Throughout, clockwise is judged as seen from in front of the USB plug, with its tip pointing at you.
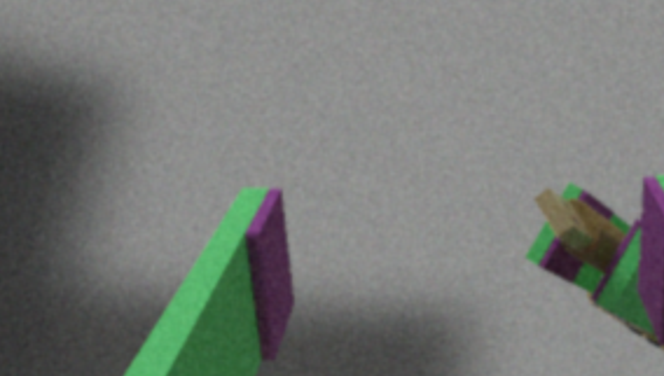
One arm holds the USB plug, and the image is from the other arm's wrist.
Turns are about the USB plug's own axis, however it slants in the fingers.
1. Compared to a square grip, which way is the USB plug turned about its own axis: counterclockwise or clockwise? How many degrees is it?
24.6° clockwise
